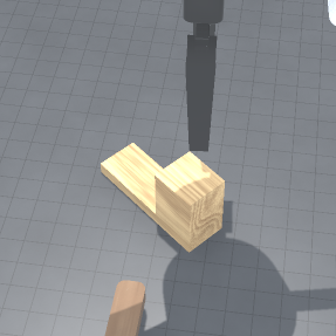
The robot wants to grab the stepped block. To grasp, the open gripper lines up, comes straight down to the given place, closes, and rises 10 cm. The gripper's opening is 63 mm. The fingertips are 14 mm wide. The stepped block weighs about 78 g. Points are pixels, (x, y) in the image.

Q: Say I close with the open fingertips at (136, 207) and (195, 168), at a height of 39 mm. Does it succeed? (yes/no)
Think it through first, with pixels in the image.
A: Way in: clear.
The fingers overlap it by 24 mm from their tips.
Width at the pads: 37 mm
Once gripped, the pads press on it head-on.
Weight: about 78 g
Center of mass: (177, 196), 5 mm horizontally from the middle of where it's gripped
The pads can hold that.
Answer: yes
